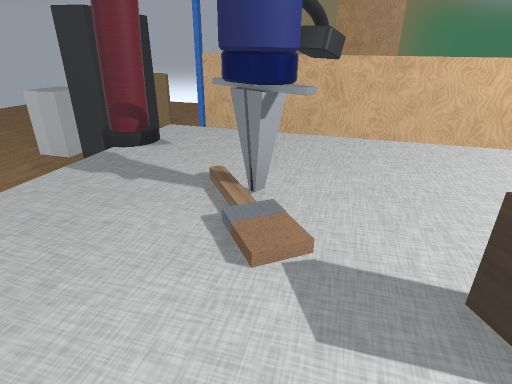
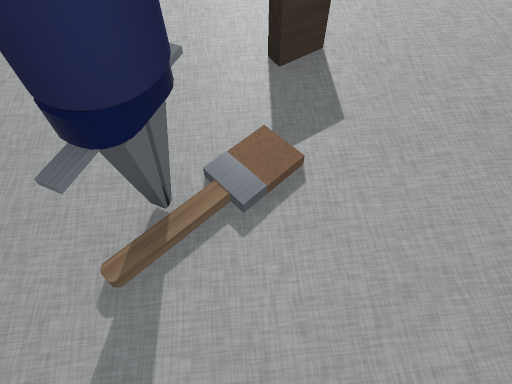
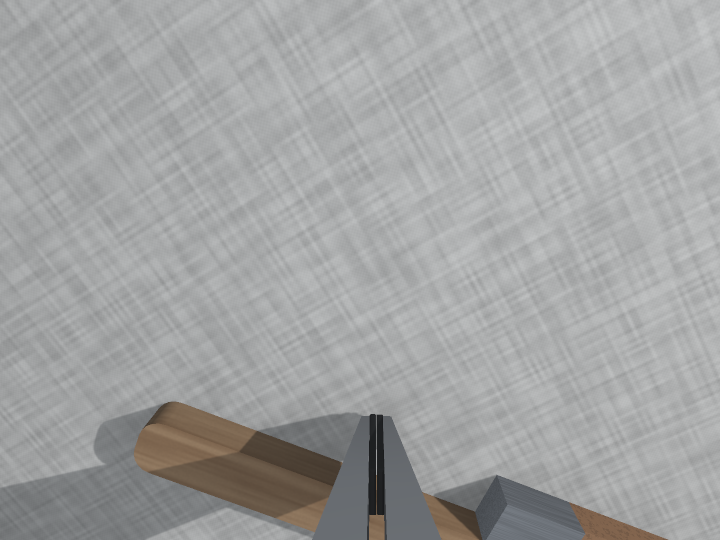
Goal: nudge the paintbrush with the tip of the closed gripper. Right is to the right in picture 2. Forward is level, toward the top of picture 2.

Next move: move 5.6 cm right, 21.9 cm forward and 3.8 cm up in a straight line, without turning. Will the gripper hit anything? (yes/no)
no
